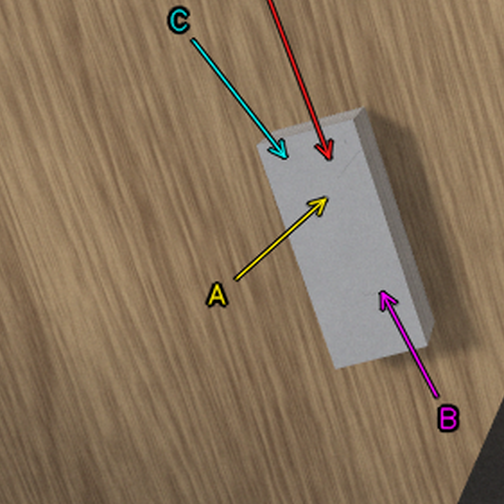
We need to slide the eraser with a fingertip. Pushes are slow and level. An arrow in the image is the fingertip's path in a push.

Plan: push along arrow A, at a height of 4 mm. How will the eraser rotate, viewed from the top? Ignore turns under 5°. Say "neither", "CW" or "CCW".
CW
